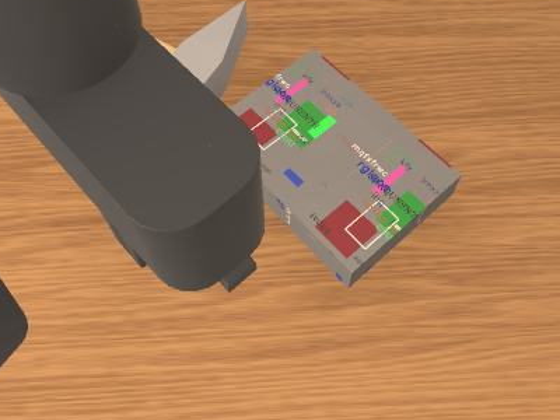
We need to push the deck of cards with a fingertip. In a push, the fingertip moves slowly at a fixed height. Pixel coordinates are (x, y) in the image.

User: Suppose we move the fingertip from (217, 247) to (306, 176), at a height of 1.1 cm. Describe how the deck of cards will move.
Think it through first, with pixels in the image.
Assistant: In the image, it goes mostly right.
The center of mass is at (329, 160).
The push's line passes through the center of mass.
Pushing right, through the center of mass, slides it with almost no turn.
Answer: It slides along with almost no turn.
